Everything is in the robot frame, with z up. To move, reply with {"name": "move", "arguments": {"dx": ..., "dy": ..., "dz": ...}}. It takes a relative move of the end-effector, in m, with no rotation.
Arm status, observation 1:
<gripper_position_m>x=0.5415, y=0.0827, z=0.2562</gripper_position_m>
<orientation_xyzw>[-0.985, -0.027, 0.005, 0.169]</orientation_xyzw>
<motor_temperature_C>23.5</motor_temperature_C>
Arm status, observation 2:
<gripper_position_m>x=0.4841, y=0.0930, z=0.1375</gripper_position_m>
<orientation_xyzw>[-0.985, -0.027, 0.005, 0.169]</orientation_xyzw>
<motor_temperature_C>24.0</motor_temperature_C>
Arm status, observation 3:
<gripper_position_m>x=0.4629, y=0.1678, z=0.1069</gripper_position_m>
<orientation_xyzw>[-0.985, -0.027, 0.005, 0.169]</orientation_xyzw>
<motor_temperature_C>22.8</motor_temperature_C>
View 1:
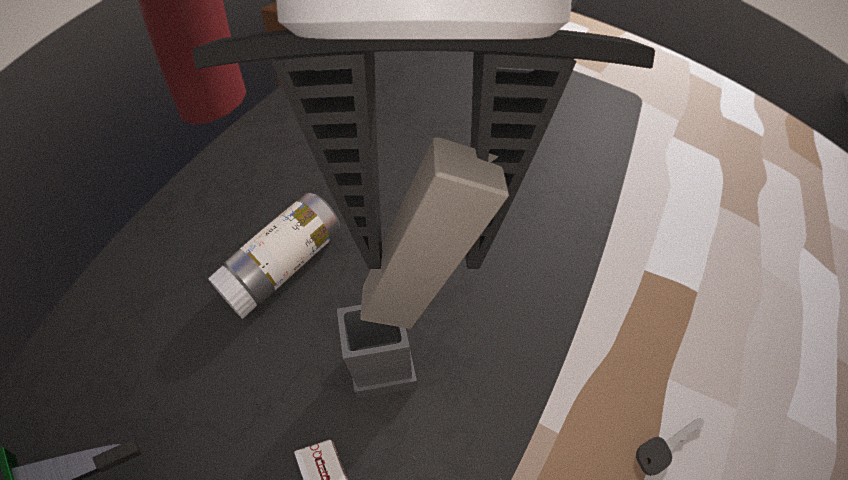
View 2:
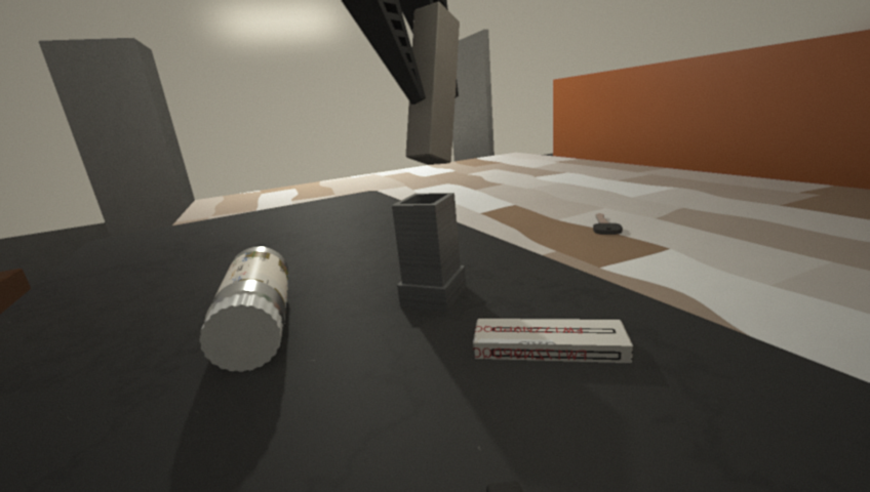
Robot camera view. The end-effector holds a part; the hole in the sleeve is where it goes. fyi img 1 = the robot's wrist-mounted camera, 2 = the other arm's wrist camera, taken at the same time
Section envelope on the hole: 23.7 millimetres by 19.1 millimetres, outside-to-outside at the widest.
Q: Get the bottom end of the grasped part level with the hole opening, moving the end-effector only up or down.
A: {"name": "move", "arguments": {"dx": 0.0000, "dy": 0.0000, "dz": -0.0189}}
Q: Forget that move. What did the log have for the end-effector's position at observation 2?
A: x=0.4841, y=0.0930, z=0.1375
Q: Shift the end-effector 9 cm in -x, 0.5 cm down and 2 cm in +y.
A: {"name": "move", "arguments": {"dx": -0.0900, "dy": 0.0200, "dz": -0.0050}}
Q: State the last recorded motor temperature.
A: 22.8 C
